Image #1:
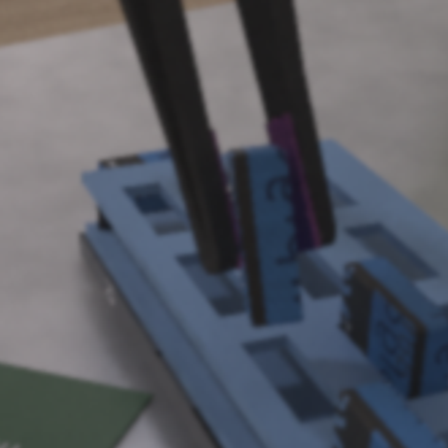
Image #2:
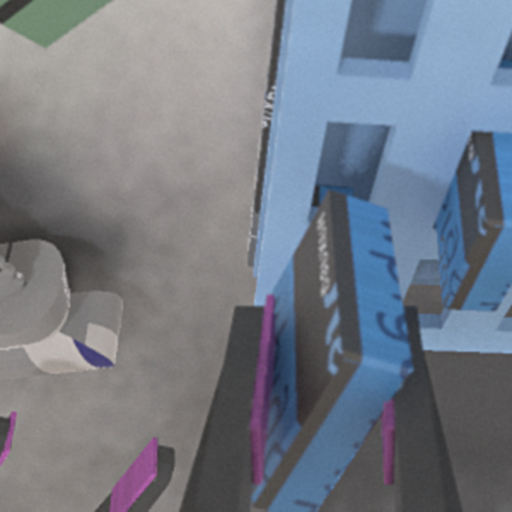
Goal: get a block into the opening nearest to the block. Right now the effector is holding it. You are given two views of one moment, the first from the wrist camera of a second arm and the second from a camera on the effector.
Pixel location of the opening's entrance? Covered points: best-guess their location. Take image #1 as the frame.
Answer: [293, 376]

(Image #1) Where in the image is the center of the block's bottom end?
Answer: [272, 311]

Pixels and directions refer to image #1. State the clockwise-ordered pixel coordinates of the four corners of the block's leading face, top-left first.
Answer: [247, 302], [287, 297], [300, 322], [255, 328]

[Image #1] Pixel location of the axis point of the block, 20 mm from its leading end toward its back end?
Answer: [261, 221]

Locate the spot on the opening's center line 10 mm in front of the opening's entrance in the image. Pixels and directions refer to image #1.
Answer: [295, 339]

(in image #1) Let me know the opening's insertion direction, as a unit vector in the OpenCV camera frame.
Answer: [-0.02, 0.85, 0.53]

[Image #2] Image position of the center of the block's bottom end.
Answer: [316, 268]

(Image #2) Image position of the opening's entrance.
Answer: [348, 177]

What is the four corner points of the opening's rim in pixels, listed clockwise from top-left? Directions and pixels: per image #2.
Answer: [327, 121], [397, 125], [367, 225], [307, 222]

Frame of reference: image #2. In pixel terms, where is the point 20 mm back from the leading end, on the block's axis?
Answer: [321, 358]

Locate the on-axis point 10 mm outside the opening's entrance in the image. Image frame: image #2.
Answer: [349, 225]

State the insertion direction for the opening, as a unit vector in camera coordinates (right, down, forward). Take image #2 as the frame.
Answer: [-0.01, -0.76, 0.65]

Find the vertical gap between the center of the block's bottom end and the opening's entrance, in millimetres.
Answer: 19 mm

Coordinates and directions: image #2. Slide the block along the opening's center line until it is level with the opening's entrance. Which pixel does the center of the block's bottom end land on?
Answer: [317, 176]

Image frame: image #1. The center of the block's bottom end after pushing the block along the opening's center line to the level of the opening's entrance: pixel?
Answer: [270, 382]

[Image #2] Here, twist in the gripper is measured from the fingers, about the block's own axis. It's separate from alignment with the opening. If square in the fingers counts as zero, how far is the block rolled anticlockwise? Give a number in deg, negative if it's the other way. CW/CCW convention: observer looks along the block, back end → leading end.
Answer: -25

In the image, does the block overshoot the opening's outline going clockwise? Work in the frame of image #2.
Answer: Yes.

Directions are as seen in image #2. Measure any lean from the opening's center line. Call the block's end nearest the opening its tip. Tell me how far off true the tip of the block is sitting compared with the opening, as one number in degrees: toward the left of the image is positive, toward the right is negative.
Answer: 3°

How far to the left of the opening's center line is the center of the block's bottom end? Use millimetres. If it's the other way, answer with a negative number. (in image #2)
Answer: 6

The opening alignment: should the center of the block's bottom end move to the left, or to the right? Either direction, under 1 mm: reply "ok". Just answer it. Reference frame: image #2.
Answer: right

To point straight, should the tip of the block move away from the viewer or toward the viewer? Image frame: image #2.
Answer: toward

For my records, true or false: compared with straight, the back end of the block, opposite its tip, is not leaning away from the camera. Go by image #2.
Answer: True

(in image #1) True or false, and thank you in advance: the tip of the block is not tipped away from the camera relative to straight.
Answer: True

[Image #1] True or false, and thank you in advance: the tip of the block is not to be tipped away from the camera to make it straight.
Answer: False
